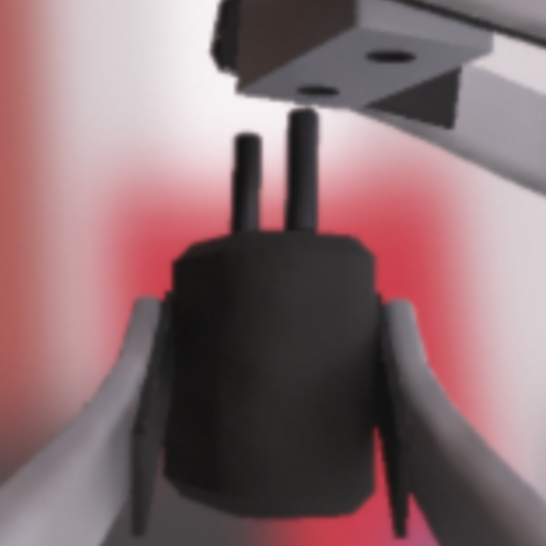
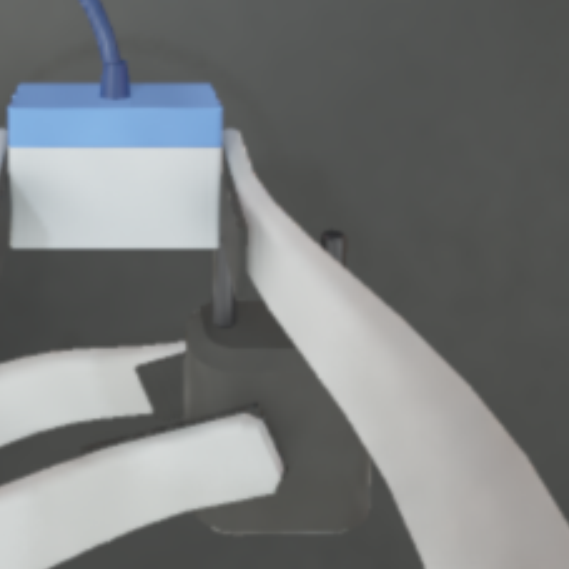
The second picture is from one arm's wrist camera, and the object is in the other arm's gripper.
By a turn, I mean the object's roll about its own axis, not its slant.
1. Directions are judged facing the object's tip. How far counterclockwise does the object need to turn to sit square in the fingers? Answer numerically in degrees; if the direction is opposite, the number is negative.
-24
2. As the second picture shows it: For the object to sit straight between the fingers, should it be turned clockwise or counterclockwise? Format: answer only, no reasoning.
Clockwise
